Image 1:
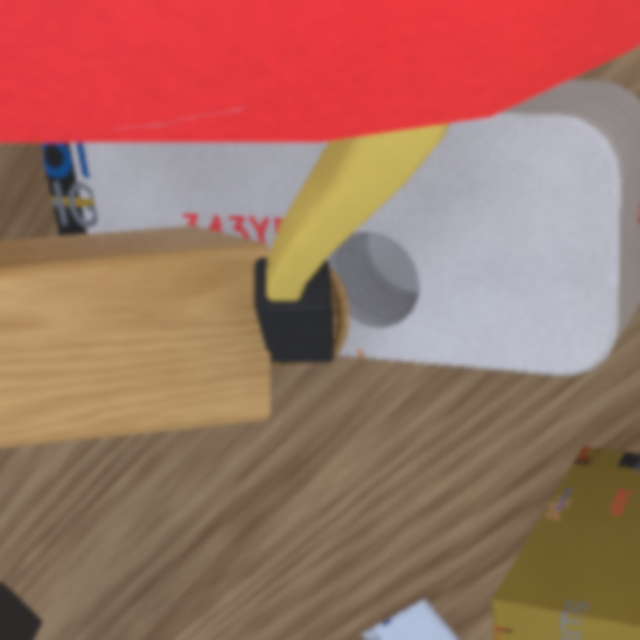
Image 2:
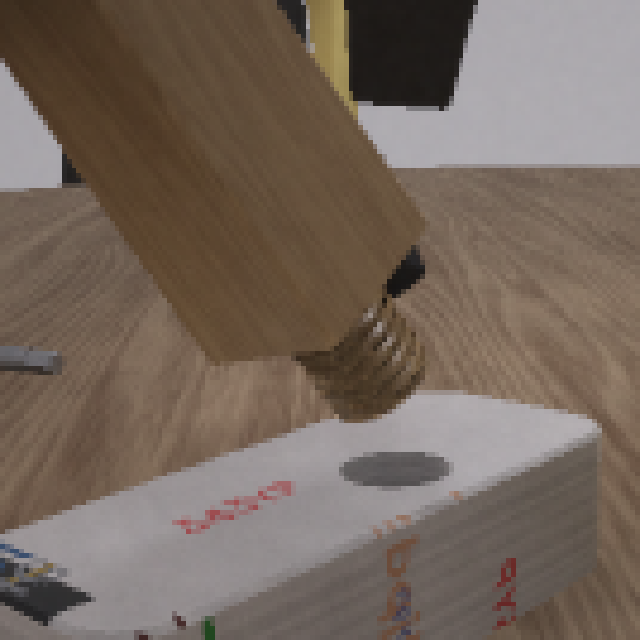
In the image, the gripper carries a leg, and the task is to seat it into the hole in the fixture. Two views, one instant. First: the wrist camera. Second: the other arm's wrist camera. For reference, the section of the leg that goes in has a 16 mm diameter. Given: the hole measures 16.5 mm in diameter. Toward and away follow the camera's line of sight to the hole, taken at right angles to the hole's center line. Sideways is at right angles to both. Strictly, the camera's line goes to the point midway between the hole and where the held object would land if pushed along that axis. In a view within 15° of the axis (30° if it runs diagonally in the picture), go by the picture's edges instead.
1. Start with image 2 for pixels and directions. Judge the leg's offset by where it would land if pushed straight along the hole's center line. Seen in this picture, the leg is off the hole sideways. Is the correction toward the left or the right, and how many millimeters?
Toward the right, 1.4 mm
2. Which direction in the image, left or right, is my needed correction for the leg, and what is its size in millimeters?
Right, 1.4 mm
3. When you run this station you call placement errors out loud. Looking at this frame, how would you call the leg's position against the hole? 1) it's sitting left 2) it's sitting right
1
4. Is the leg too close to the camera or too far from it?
Too close
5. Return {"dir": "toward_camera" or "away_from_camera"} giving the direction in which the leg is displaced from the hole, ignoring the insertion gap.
{"dir": "toward_camera"}
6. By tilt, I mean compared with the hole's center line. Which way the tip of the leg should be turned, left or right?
It should be turned to the left.
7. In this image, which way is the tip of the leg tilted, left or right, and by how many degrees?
Right, 29.2 degrees
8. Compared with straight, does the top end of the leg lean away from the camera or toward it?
toward
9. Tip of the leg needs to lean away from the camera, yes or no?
No
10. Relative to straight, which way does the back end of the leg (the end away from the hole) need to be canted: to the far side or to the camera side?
Far side
